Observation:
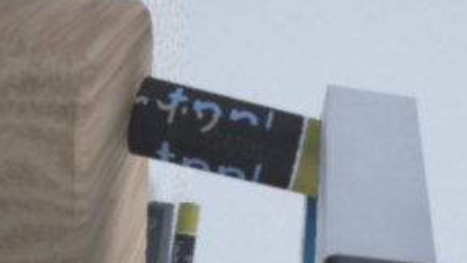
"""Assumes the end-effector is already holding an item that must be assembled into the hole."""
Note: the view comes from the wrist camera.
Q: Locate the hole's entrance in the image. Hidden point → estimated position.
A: (139, 112)
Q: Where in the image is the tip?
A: (138, 114)
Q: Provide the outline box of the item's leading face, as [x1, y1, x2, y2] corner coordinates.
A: [126, 75, 149, 153]
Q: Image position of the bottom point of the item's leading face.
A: (129, 153)
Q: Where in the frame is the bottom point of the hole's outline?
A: (134, 153)
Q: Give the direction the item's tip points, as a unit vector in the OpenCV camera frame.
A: [-0.96, -0.23, -0.15]
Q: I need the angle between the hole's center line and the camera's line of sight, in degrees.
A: 80
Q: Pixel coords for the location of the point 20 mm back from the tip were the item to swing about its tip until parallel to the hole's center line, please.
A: (250, 129)
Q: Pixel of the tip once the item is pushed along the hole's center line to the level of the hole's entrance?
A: (131, 113)
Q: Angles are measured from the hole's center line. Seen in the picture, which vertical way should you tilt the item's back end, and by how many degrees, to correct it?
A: Up, 6°
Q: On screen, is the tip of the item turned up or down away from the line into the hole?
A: up
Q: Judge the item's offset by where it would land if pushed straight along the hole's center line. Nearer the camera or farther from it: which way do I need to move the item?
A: Farther from it.
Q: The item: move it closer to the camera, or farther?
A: Farther
